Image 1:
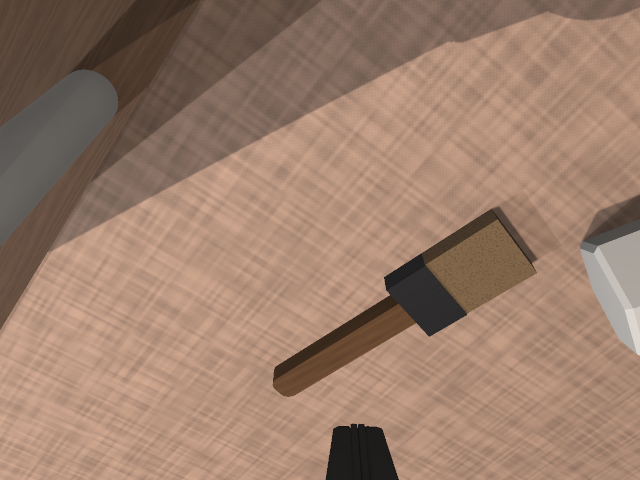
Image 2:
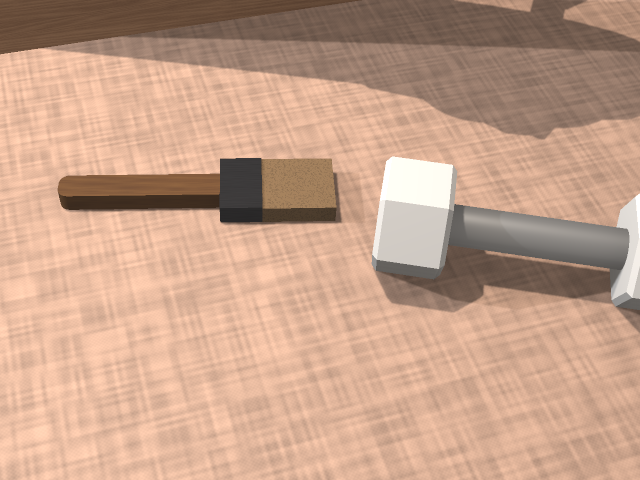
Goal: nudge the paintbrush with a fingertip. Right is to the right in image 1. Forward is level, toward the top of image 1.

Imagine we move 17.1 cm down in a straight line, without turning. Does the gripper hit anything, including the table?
No.
